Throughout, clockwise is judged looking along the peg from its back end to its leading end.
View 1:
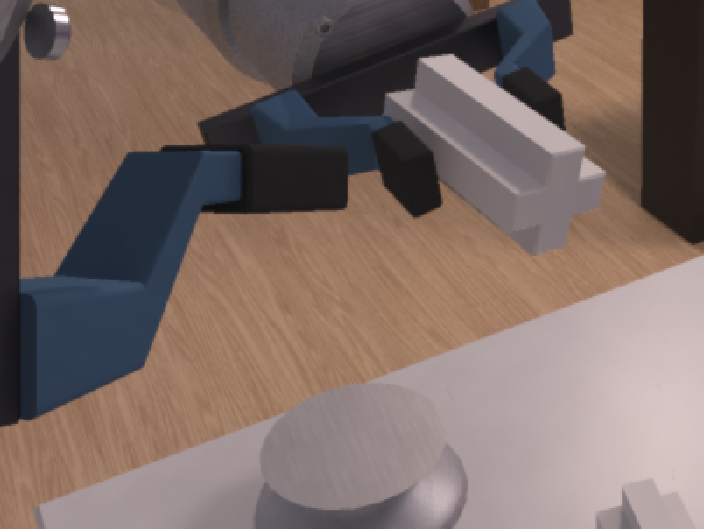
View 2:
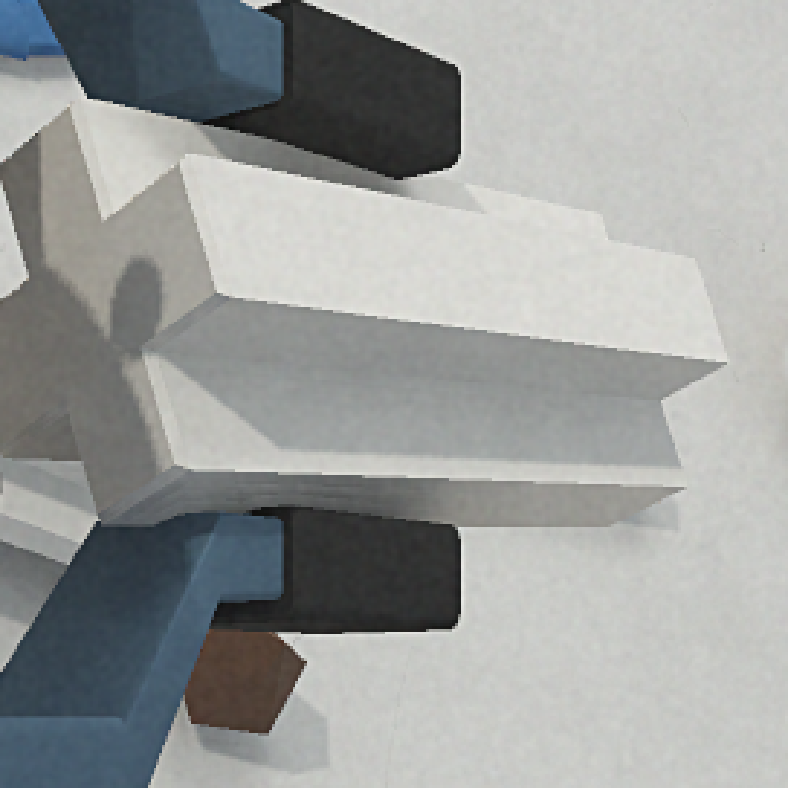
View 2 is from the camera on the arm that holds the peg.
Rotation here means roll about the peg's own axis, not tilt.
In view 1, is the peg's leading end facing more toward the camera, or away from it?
toward

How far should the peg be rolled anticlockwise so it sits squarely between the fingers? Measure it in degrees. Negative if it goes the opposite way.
-18

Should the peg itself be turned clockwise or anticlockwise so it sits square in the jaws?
clockwise
